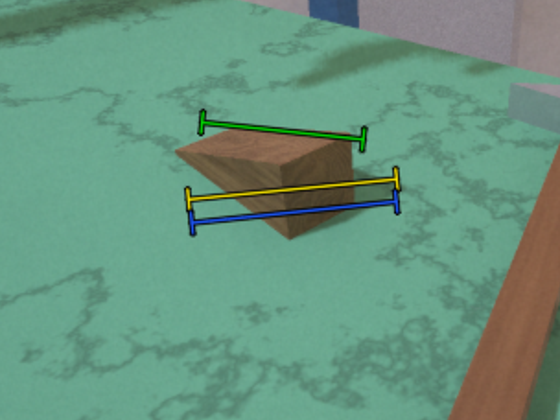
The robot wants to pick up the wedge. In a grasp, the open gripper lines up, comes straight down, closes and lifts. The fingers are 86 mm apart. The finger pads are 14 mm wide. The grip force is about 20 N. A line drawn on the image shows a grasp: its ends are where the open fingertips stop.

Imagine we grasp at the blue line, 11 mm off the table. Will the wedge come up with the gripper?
No.
